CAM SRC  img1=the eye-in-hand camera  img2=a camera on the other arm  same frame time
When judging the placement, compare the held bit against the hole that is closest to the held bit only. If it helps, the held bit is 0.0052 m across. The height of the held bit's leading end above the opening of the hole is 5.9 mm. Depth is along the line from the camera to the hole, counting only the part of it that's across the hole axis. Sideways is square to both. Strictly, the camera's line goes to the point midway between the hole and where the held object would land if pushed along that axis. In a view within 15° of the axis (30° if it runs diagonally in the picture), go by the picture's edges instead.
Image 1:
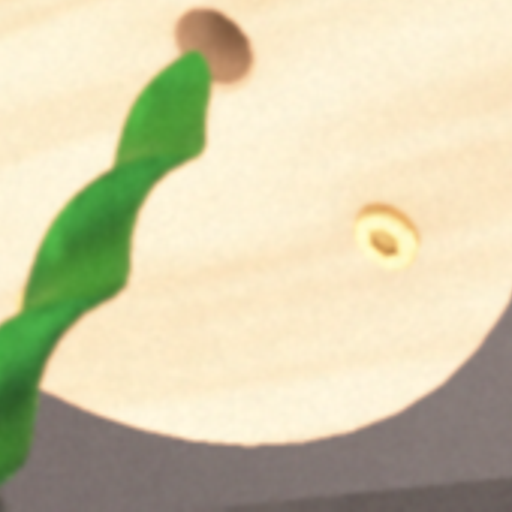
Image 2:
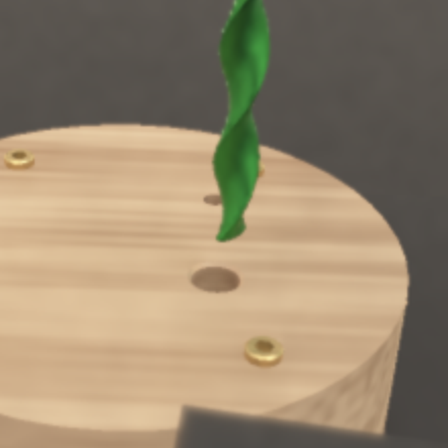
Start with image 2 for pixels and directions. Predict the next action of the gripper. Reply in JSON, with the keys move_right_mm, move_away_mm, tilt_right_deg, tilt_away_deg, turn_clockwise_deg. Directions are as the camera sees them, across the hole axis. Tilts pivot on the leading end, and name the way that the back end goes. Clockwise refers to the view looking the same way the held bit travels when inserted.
{"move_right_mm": -1.4, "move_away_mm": -0.4, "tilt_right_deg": 0, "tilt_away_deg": 0, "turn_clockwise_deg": 0}
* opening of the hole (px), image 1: (210,48)
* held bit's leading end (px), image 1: (195,84)
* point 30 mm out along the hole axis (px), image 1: (25,338)
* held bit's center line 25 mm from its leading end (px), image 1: (34,340)
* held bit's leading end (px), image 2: (231,232)
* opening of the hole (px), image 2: (215,276)
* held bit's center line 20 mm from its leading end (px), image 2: (243,67)
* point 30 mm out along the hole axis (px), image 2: (232,30)
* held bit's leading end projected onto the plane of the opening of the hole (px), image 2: (227,275)
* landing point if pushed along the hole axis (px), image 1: (224,39)
